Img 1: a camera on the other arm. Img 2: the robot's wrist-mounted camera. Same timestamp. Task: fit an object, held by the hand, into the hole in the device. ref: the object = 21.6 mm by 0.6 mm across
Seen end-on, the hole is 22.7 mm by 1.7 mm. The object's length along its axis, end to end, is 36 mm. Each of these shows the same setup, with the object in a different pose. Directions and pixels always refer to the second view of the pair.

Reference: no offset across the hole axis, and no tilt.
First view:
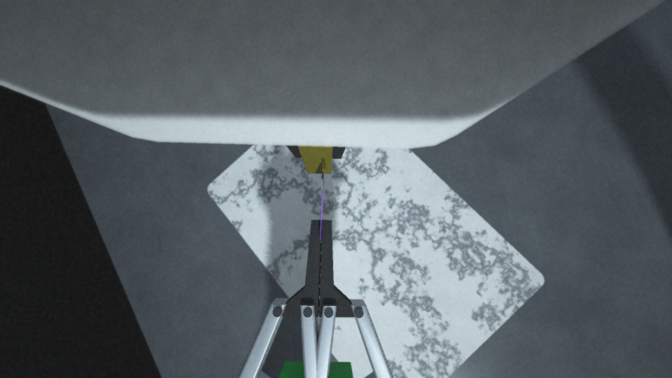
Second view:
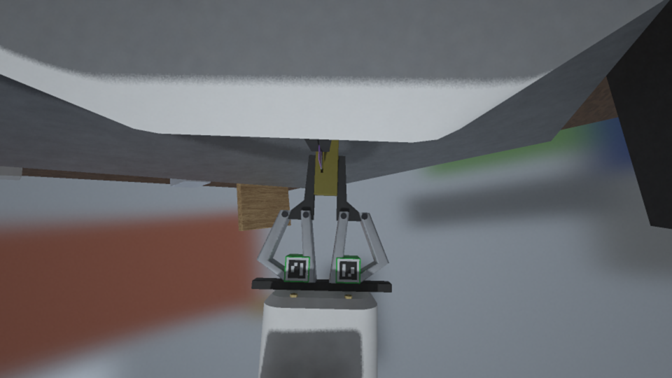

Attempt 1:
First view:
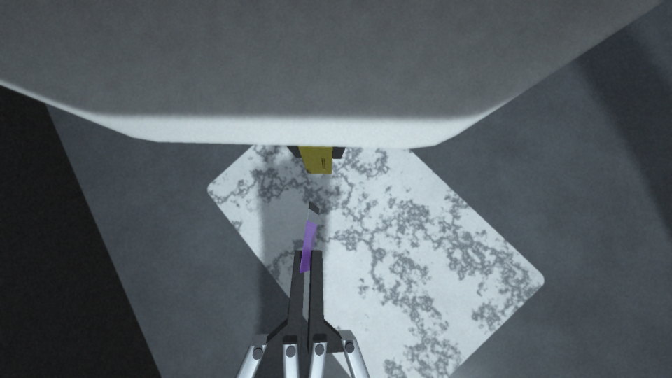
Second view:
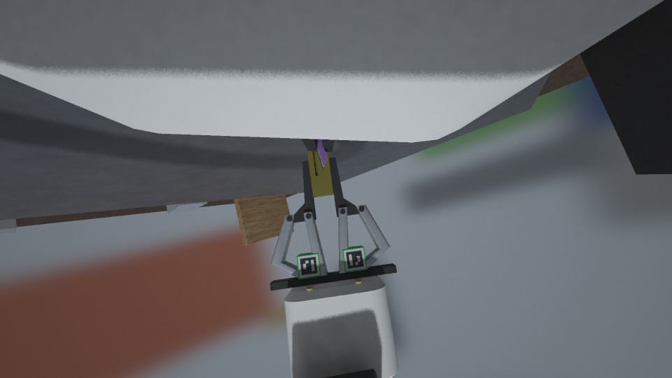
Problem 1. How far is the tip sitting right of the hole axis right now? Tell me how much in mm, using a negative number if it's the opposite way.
4

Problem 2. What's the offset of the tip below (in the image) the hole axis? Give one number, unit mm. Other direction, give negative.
-1

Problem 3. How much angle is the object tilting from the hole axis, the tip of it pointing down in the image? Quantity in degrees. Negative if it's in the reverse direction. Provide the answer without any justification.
-1

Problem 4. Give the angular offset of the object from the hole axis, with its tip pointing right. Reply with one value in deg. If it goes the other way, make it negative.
-6

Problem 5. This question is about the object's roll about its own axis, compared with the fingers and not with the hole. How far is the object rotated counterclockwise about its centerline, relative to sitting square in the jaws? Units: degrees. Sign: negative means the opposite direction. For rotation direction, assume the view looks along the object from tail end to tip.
20

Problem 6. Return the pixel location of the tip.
(318, 154)

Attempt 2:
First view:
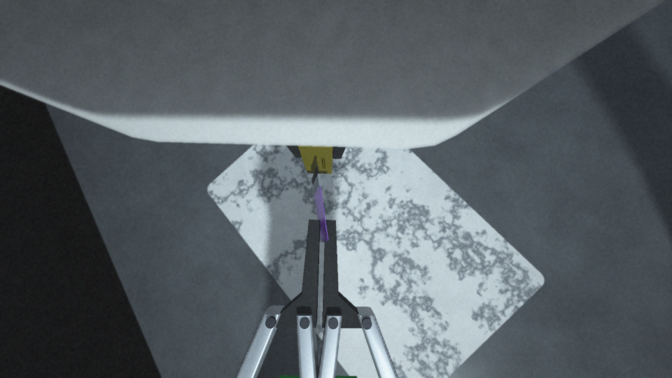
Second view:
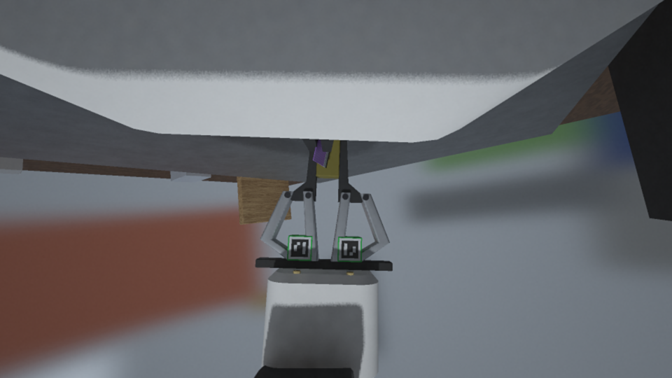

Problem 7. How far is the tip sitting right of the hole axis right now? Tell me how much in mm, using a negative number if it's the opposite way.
4

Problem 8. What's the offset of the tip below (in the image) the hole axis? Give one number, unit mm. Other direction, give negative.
13

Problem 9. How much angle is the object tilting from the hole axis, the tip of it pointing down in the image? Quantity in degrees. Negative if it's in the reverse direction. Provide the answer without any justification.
-1

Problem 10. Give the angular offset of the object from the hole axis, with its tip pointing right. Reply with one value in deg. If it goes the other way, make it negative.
10

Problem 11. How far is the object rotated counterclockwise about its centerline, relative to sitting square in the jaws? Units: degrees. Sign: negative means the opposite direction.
-11

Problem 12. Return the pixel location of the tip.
(329, 153)
